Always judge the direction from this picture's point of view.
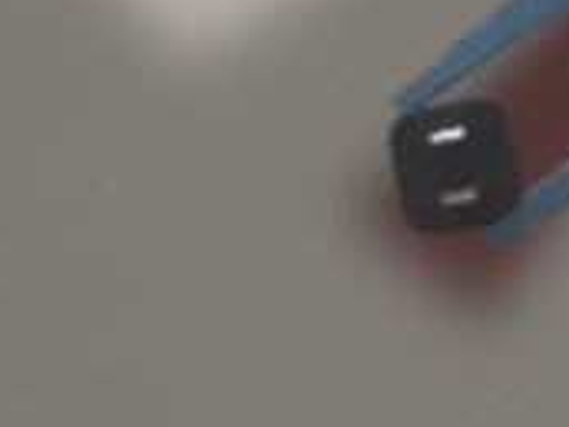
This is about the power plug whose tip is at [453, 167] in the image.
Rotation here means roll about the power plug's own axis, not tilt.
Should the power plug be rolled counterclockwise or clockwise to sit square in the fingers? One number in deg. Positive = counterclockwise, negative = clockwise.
24

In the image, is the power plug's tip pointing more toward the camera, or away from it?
Toward
